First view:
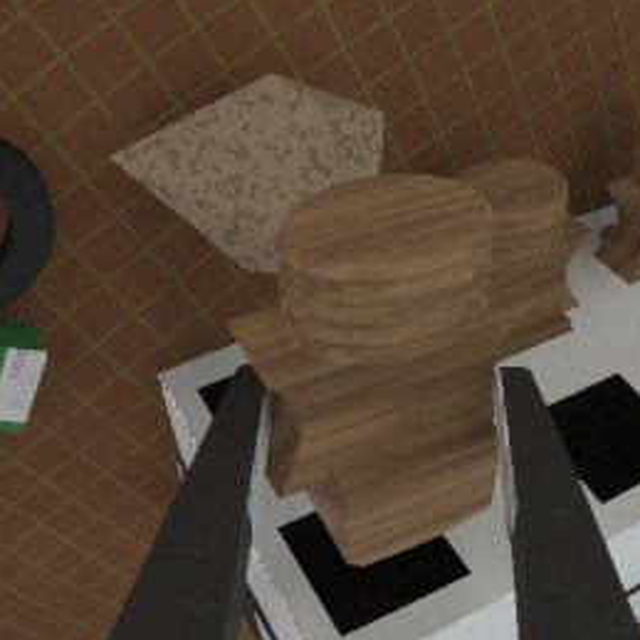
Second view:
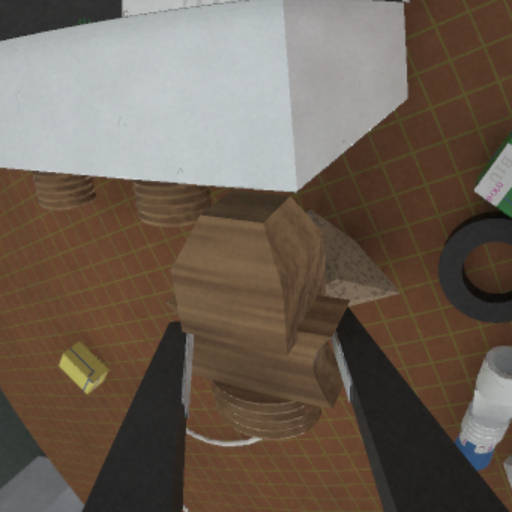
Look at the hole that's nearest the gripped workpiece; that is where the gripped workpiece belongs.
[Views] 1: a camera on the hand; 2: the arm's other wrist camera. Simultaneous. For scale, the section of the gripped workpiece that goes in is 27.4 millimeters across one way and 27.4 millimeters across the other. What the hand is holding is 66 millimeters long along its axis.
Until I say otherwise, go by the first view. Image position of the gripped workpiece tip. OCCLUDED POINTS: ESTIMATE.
[383, 521]
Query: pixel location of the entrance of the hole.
[372, 550]
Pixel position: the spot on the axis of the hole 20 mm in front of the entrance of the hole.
[370, 489]
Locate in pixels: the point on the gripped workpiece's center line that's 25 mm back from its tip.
[385, 427]
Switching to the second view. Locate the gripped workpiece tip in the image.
[246, 205]
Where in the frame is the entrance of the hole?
[251, 153]
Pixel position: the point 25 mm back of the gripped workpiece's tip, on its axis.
[255, 297]
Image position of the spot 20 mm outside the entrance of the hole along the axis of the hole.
[259, 235]
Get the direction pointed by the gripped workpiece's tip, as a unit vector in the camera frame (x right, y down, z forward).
[-0.05, -0.94, -0.32]
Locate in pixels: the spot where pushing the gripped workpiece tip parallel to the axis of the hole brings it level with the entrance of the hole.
[240, 155]
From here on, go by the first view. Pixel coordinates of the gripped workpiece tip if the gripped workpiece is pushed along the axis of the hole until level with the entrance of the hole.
[383, 555]
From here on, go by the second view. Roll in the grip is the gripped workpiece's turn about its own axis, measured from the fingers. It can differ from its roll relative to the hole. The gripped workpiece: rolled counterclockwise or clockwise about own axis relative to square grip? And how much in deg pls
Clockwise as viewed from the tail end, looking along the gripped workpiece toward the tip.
28 deg counterclockwise
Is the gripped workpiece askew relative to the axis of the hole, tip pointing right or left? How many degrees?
1 deg right
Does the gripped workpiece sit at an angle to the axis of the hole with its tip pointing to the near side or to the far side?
near side
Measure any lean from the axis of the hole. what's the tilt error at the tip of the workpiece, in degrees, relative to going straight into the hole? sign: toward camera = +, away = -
+3°
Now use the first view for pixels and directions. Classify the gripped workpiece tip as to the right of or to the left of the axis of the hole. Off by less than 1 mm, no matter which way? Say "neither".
right
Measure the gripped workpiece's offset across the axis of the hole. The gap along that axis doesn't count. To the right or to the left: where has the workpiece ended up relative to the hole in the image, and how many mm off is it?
To the right, 2.2 mm
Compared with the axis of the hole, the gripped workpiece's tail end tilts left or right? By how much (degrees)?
1 deg right
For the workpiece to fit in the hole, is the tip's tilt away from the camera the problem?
No
